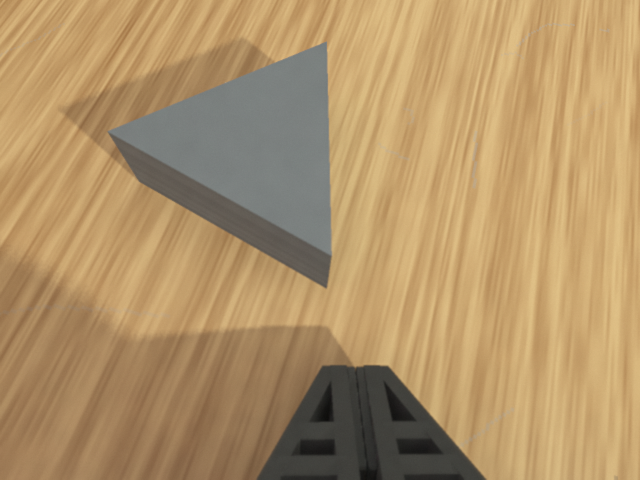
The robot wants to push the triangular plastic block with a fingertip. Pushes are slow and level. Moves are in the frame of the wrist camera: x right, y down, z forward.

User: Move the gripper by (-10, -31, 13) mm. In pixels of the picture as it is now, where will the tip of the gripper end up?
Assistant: (306, 233)

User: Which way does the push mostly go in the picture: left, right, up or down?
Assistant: up

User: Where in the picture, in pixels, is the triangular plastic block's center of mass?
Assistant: (260, 162)

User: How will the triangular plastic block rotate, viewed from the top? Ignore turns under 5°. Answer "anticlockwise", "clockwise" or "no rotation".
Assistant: anticlockwise

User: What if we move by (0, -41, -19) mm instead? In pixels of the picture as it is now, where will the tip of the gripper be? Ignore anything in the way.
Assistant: (362, 166)
